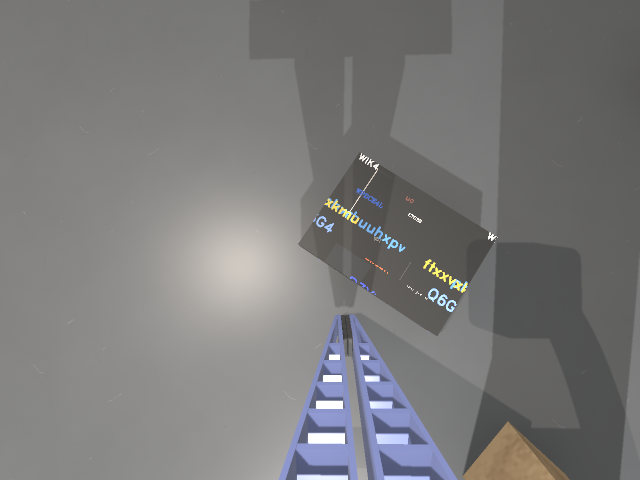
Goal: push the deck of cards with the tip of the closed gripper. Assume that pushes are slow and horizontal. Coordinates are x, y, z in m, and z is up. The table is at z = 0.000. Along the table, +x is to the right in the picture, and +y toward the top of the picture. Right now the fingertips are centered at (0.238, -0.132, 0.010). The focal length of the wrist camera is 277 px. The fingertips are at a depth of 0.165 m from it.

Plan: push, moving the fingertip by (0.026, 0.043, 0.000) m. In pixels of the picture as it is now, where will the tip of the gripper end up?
(387, 251)

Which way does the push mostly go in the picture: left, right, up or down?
up

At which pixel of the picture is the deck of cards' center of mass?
(393, 242)

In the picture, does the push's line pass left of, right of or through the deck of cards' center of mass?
Through it

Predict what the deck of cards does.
It slides along with almost no turn.

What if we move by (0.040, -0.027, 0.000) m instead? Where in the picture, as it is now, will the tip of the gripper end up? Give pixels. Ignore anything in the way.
(414, 370)
